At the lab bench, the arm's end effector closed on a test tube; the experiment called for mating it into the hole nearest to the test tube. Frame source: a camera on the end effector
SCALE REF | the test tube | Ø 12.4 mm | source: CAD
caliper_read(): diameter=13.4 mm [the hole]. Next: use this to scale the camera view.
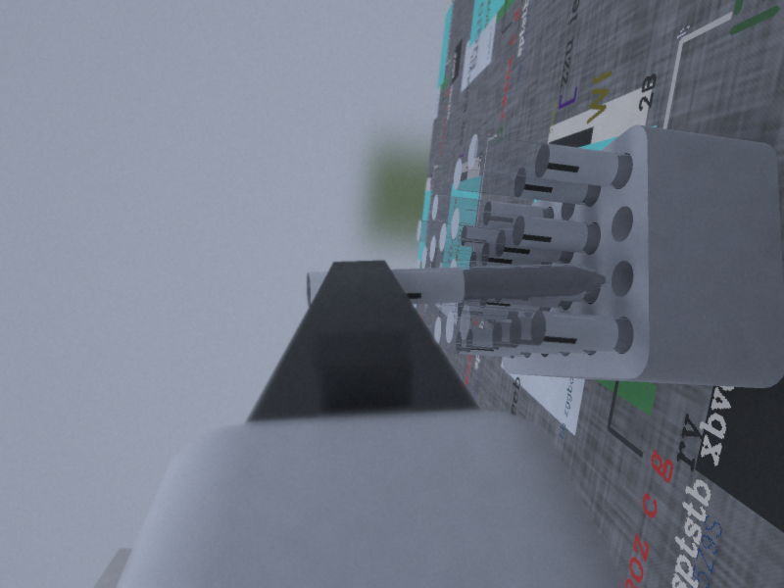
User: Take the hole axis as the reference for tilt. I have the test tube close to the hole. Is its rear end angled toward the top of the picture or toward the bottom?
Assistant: Bottom
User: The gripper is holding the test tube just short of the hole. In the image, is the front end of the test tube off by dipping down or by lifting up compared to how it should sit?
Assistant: up
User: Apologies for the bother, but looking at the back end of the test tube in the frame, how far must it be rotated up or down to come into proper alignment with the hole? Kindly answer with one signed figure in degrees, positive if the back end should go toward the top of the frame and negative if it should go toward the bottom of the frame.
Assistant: +7°
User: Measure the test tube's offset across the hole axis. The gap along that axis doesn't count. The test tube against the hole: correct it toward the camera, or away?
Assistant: away
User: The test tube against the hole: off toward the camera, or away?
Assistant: toward the camera
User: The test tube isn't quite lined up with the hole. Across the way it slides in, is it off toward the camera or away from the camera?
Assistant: toward
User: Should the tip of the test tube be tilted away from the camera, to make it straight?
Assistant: Yes
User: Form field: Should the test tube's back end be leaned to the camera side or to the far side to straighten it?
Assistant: The back end should be leaned 3° to the camera side.
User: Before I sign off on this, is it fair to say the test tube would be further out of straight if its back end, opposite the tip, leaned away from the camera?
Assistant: Yes
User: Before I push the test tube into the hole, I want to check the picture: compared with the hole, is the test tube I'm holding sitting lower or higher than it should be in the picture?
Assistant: lower
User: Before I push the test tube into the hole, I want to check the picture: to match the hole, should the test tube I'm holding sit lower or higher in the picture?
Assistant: higher
